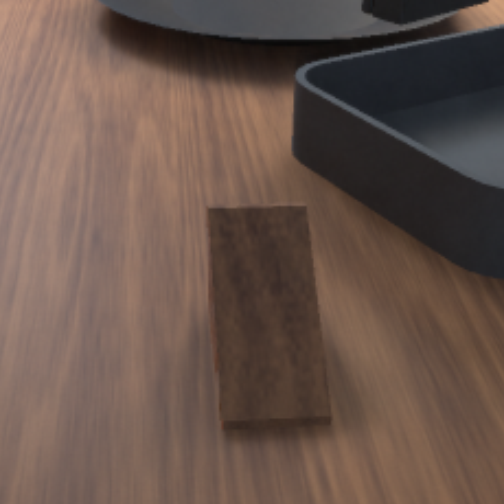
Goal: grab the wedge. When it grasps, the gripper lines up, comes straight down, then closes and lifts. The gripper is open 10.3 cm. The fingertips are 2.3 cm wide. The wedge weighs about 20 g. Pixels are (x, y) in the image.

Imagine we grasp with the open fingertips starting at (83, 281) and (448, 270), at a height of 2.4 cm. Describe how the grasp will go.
It's held firmly, and lifts cleanly.
